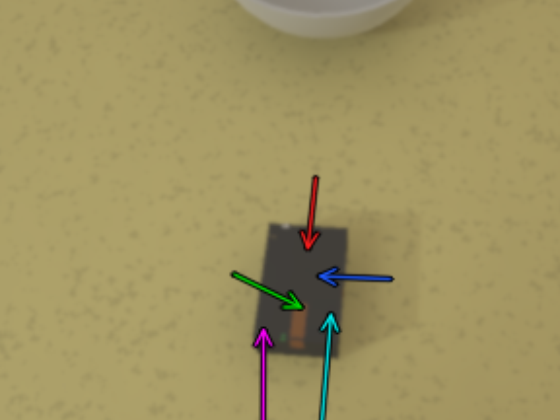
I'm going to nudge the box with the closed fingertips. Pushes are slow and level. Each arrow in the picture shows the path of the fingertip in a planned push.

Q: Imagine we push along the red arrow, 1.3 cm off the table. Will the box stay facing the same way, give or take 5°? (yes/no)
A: yes
